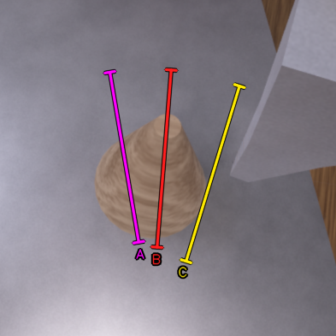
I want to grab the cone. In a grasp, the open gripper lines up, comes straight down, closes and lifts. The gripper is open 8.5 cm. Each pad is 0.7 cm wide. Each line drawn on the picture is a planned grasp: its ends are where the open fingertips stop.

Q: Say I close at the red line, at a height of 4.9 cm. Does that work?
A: Yes.
